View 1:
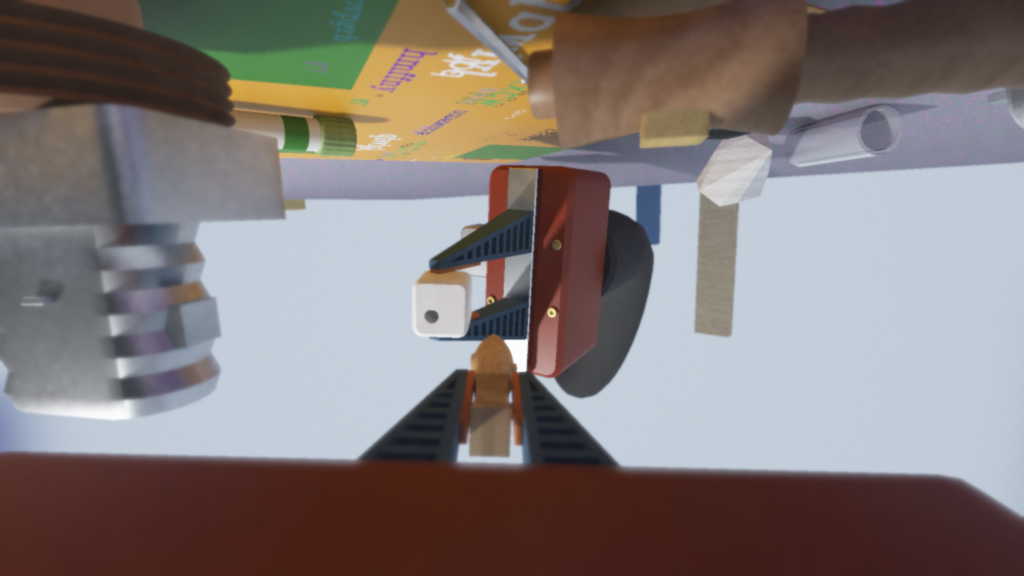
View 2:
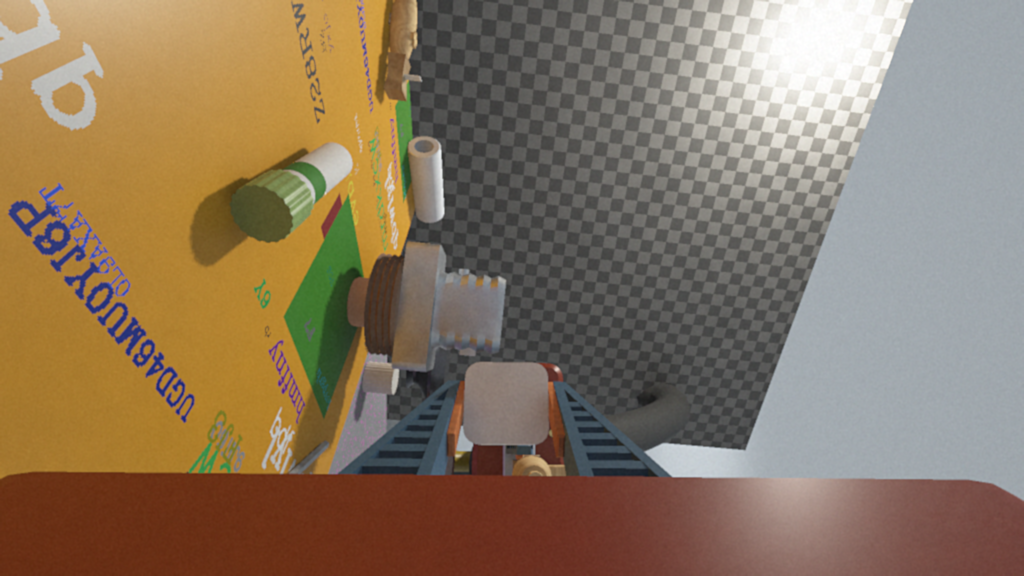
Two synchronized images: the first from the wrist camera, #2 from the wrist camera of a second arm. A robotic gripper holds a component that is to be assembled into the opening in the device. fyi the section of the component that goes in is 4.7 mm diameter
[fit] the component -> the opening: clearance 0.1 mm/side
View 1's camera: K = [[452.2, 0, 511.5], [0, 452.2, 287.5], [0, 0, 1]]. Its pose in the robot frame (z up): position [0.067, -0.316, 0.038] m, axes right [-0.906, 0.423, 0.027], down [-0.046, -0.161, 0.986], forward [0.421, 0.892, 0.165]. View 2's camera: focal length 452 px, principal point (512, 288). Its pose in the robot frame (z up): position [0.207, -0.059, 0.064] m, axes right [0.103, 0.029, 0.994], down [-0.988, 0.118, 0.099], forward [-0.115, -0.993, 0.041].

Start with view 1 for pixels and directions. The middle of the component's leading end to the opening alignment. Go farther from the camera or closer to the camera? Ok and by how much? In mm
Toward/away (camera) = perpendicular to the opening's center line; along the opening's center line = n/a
closer, 1.1 mm
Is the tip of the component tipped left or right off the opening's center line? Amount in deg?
0°
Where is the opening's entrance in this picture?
(431, 316)
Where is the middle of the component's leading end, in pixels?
(494, 340)
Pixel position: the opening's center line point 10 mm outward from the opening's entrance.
(427, 324)
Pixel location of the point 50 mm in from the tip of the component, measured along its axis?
(491, 411)
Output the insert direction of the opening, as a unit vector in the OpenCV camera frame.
[-0.02, -0.22, 0.97]
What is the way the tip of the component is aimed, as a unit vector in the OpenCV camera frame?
[-0.02, -0.22, 0.97]
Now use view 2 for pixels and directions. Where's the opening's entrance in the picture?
(514, 398)
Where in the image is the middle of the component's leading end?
(535, 480)
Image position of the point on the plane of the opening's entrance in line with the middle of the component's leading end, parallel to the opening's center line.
(537, 481)
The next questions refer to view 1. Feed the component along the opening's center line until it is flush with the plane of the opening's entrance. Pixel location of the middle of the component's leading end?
(494, 335)
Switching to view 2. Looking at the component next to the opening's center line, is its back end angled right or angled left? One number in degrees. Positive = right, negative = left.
0
